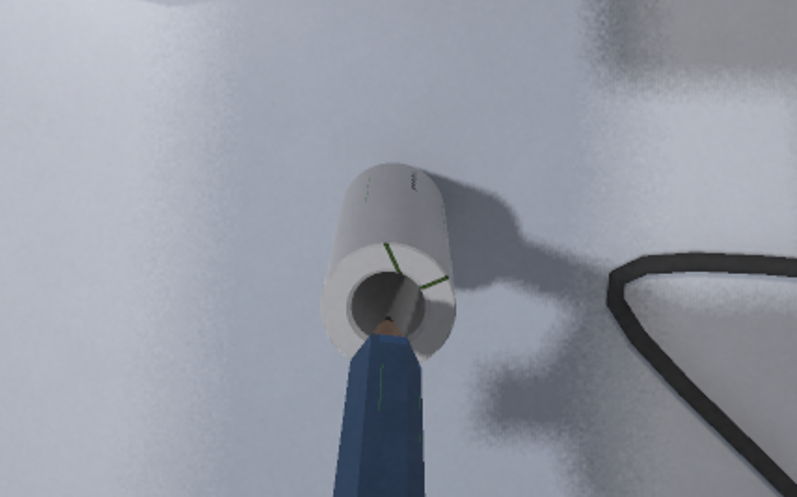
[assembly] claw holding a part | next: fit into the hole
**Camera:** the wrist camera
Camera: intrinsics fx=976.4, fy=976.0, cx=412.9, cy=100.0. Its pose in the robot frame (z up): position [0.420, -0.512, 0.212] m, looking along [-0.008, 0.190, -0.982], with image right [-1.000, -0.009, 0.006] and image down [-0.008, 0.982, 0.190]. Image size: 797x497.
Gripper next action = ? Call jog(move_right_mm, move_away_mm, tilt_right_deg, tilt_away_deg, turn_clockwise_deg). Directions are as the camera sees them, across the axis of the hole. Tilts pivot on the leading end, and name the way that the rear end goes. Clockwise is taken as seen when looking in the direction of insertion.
jog(0.0, -0.7, 0, 0, 0)
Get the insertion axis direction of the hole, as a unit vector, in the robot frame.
[0.00, 0.00, -1.00]
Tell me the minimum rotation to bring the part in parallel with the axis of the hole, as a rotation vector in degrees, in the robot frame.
[0, 0, 0]
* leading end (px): (388, 319)
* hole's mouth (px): (388, 308)
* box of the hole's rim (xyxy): [350, 273, 425, 343]
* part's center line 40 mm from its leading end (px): (381, 446)
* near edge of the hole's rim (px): (390, 273)
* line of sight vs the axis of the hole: 23°
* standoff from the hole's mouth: 3 mm
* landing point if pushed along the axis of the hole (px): (388, 312)
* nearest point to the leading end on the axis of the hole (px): (388, 315)
